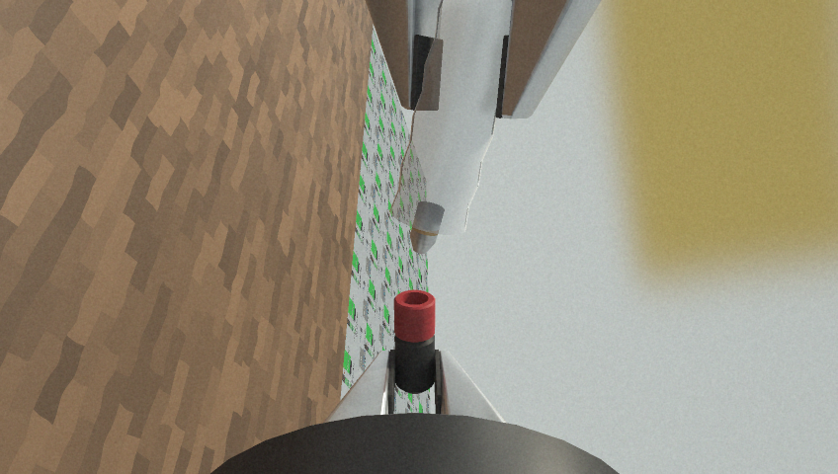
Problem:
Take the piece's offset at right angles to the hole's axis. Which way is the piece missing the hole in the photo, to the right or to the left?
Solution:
It's missing it to the right.

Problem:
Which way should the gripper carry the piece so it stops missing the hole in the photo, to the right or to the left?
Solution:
It should carry it to the left.

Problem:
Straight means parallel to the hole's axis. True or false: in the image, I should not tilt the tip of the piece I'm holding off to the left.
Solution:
True

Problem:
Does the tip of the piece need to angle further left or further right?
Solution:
Further right

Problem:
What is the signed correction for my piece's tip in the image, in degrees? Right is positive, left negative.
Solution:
14°
